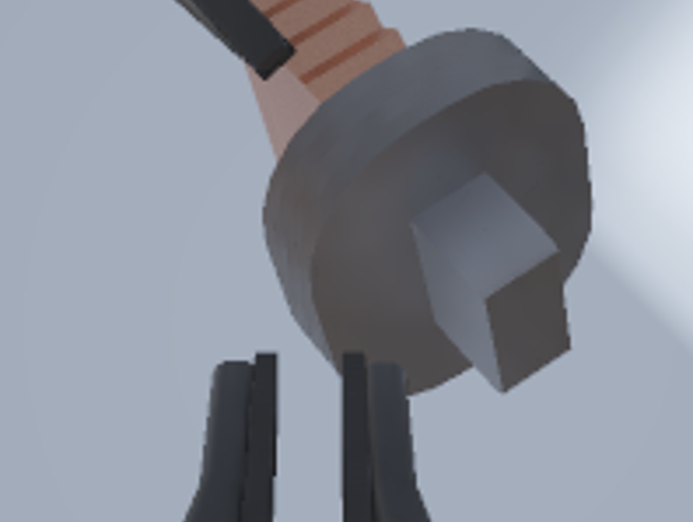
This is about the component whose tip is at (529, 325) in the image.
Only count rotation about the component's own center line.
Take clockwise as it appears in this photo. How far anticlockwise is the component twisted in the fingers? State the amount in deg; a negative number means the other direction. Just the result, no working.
-19
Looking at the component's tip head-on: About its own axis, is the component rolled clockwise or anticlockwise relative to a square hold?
clockwise
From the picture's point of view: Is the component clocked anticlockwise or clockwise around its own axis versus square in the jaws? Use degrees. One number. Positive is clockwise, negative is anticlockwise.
19
